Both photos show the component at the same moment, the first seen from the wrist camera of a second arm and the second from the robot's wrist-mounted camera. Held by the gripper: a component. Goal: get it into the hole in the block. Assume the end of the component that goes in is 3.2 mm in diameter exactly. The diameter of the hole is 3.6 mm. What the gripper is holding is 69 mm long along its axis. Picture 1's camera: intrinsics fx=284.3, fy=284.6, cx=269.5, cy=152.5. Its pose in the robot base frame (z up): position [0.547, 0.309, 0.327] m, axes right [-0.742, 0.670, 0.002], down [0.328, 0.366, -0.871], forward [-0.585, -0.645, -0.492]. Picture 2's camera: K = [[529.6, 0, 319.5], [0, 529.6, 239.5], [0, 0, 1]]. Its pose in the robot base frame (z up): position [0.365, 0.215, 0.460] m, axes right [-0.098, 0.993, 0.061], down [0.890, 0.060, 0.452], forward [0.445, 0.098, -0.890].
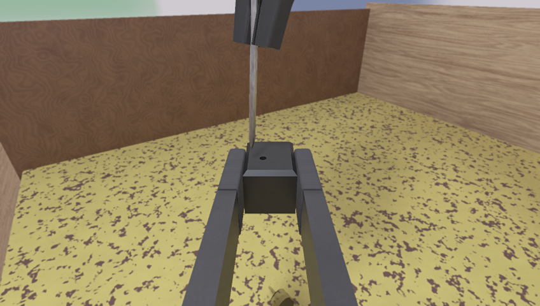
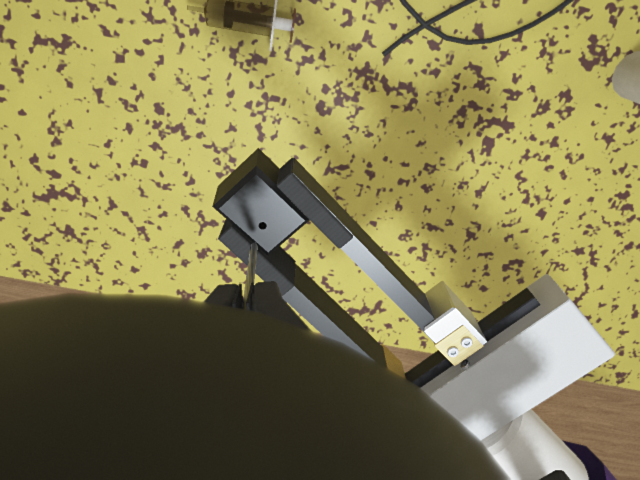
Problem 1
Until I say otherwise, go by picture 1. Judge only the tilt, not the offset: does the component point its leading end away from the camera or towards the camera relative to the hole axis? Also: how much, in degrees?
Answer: towards, 3.2 degrees
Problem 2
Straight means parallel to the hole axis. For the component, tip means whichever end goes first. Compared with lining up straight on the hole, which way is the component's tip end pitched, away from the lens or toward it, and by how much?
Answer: Toward the lens, 3.2°
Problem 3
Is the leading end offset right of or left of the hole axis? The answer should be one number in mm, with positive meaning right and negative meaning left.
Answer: -6
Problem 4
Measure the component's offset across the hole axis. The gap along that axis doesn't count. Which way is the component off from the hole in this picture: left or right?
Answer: left
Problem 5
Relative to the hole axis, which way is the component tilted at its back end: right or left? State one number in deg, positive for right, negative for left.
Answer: +3.0
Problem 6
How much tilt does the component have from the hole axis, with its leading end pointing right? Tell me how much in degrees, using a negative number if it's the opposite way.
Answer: -3.0
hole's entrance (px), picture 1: x=263, y=158
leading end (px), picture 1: x=251, y=148
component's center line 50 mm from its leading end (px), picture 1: x=254, y=42
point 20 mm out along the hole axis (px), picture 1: x=262, y=122
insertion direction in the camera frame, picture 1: [0.00, 0.86, 0.50]
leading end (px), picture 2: x=254, y=242
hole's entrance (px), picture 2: x=262, y=225
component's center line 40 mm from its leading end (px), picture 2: x=249, y=286
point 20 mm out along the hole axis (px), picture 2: x=261, y=247
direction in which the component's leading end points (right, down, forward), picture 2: [-0.07, -0.39, 0.92]
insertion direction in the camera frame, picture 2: [-0.07, -0.46, 0.88]
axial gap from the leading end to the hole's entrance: 6 mm
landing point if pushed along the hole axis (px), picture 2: x=255, y=235
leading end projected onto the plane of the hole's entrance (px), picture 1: x=252, y=159
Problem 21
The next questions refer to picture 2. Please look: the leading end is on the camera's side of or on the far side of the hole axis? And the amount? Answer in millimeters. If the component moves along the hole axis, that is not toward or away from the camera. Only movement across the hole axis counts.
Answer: far side, 5 mm
